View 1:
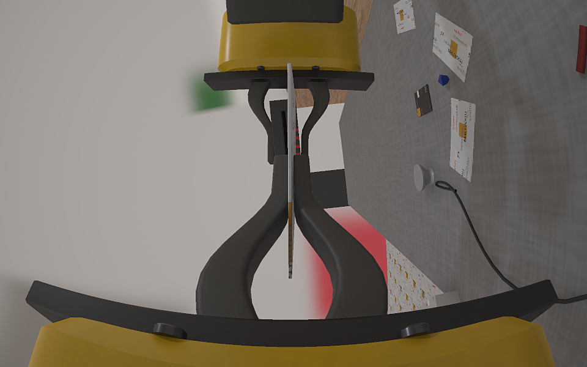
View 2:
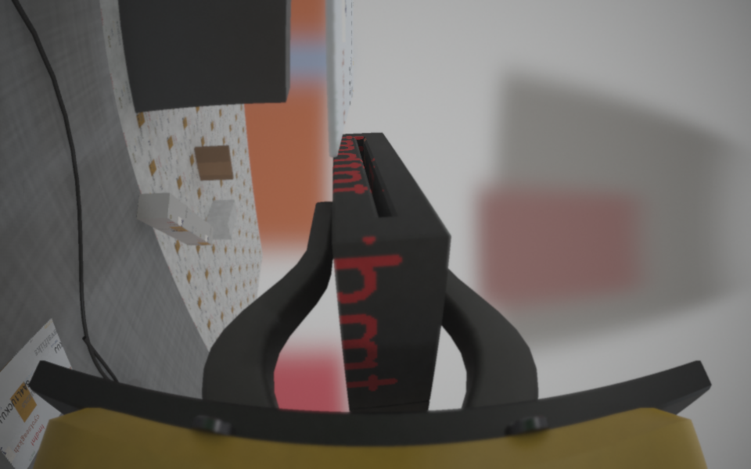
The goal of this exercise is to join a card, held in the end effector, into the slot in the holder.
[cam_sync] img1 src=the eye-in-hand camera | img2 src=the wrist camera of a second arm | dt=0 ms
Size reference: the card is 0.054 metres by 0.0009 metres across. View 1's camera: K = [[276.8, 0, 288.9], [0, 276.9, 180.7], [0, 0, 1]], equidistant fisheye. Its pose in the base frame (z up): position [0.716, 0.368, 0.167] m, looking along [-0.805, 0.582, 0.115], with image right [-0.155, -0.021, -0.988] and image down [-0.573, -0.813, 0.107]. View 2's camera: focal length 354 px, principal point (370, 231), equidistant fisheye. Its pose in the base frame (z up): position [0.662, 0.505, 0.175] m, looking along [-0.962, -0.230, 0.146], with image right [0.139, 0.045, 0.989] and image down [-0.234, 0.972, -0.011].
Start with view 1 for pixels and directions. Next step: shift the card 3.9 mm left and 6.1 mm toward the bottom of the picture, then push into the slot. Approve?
Not yet. Tilt the card's back end 3° toward the bottom of the picture, pivoting on its tip. Twist it 5° counterclockwise, as seen from its back end. Then make that move, and slide it straight in.

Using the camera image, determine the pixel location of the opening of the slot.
(287, 157)

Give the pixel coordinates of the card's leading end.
(294, 150)

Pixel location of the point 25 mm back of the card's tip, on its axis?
(294, 154)

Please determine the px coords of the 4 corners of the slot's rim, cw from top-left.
(281, 111), (285, 111), (293, 201), (290, 201)

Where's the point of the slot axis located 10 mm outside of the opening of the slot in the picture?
(287, 160)

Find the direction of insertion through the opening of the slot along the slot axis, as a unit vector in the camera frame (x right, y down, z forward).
[0.01, -0.24, 0.97]

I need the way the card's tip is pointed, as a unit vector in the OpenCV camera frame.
[0.03, -0.19, 0.98]

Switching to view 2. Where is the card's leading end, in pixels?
(345, 112)

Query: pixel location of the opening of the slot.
(368, 162)

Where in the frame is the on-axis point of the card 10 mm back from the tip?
(345, 60)

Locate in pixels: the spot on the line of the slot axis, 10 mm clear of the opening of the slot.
(367, 116)

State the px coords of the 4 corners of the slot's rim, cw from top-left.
(356, 137), (363, 137), (392, 213), (378, 214)

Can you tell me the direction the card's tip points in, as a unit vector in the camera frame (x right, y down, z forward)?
[0.00, 0.86, 0.51]

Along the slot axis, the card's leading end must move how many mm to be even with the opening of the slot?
11.8 mm

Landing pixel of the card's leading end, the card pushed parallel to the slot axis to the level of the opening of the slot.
(348, 171)

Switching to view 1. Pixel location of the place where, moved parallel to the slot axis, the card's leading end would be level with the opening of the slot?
(294, 147)
